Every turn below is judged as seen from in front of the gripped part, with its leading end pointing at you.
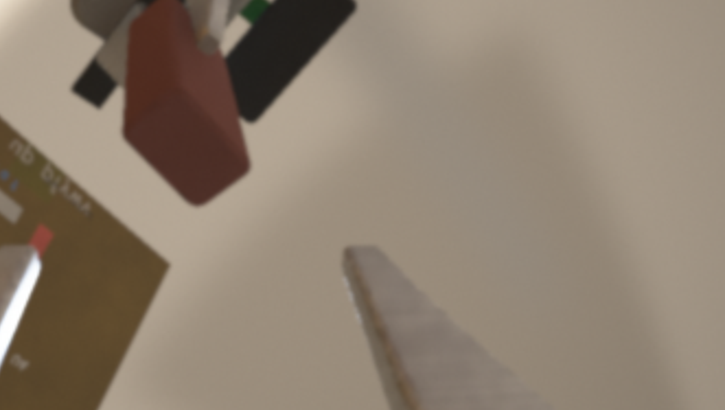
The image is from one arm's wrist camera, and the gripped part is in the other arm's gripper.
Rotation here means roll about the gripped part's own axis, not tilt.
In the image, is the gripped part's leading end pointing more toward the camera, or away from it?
toward
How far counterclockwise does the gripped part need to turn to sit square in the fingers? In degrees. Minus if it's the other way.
13
